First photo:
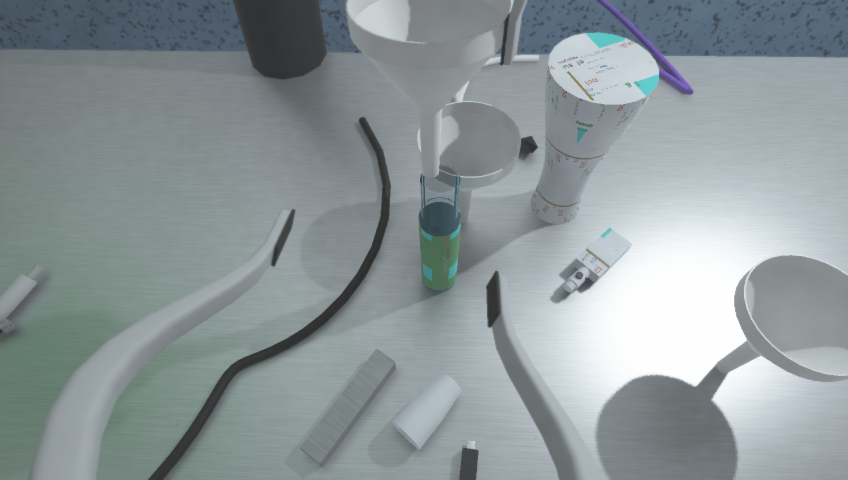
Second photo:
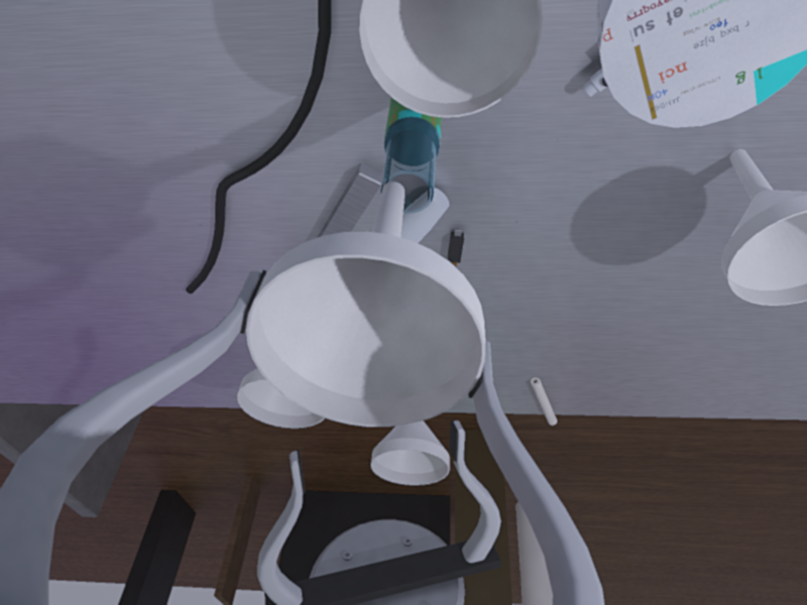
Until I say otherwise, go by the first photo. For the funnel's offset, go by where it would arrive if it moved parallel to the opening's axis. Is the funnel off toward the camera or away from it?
away
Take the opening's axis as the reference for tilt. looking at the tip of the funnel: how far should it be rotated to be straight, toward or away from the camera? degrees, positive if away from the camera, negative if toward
+8°
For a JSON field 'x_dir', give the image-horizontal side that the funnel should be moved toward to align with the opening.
right
